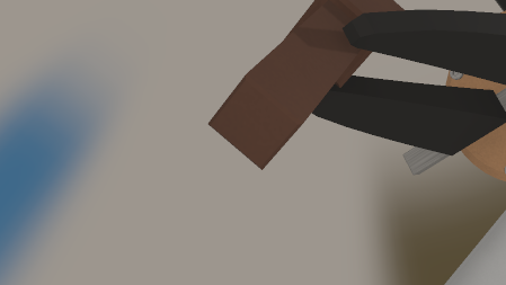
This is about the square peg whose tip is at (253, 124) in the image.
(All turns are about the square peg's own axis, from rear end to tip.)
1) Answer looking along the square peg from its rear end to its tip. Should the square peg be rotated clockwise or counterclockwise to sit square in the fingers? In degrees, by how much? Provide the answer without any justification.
11° counterclockwise
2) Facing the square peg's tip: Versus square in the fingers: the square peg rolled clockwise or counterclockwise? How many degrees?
11° counterclockwise
